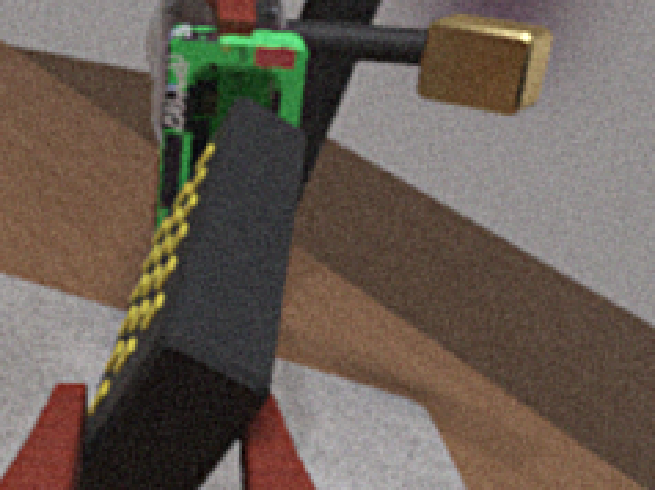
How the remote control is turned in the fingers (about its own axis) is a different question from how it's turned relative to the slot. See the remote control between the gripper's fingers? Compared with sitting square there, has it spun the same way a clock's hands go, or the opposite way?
It has spun the same way as a clock's hands, by 25.8°.
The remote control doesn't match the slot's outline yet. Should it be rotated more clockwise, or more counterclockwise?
It should be rotated more counterclockwise.
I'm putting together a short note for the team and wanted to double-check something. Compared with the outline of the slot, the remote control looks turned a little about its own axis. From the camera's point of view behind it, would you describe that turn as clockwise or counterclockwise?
Clockwise
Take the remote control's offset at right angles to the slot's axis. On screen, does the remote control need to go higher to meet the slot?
No
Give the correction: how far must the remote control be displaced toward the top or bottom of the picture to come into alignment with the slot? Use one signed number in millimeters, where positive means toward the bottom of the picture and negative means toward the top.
+2 mm
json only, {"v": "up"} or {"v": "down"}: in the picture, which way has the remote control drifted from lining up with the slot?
{"v": "up"}
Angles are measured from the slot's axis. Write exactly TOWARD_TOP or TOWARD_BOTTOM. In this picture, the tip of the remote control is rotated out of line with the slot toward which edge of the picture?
TOWARD_TOP
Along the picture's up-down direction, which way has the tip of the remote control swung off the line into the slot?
Upward
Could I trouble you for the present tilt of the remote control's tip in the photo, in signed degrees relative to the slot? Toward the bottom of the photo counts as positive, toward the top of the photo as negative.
-6.5°
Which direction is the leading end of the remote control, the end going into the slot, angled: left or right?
right
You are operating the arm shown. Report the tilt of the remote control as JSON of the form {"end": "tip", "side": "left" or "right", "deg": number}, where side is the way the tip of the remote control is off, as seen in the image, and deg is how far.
{"end": "tip", "side": "right", "deg": 7.5}
